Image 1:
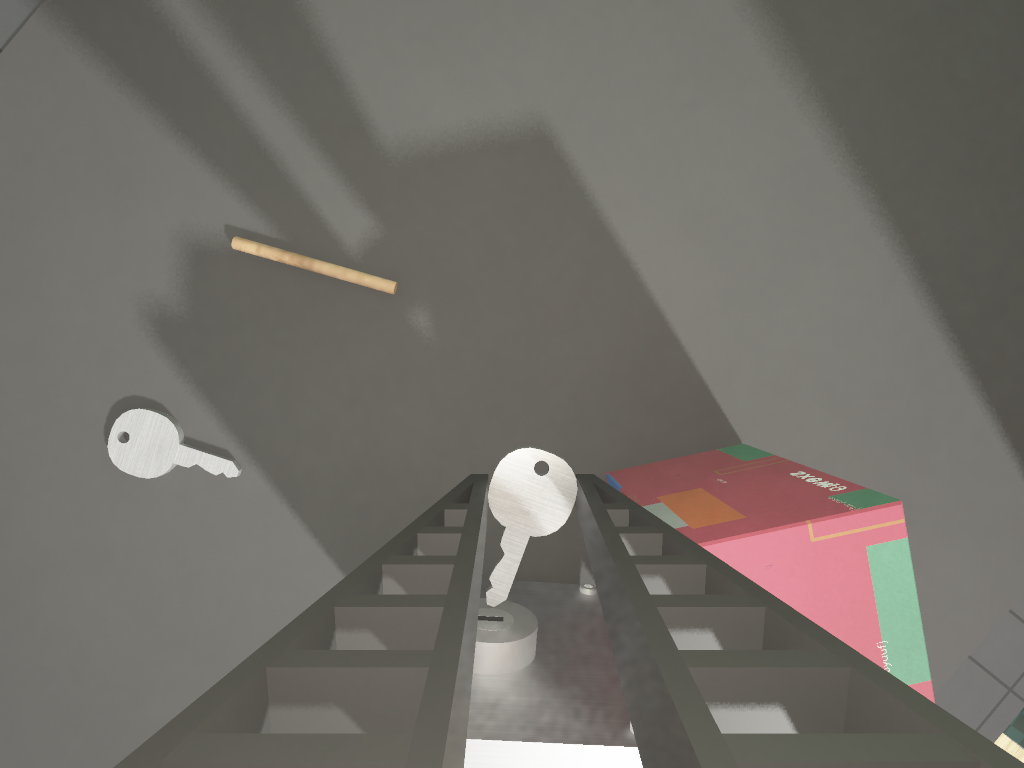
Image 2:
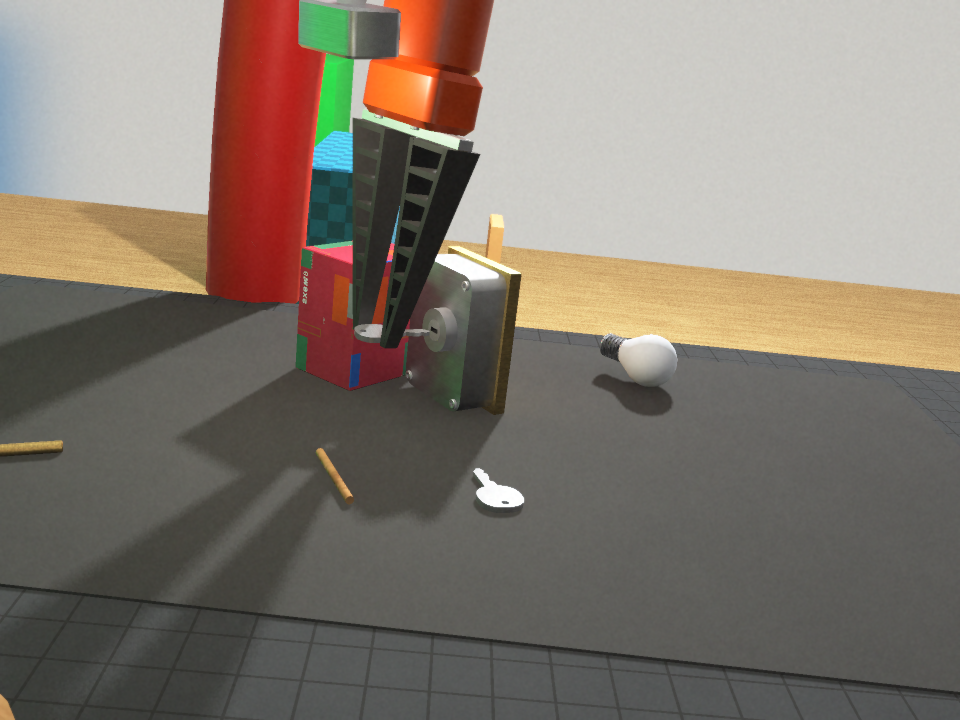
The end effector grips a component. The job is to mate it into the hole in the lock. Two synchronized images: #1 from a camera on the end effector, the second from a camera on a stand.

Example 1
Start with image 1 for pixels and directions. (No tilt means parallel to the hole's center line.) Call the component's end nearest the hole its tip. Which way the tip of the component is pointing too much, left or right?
It points too much to the left.
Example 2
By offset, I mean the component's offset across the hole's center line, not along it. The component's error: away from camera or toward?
Away from the camera.
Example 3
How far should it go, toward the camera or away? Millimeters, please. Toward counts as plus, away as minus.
+1.3 mm
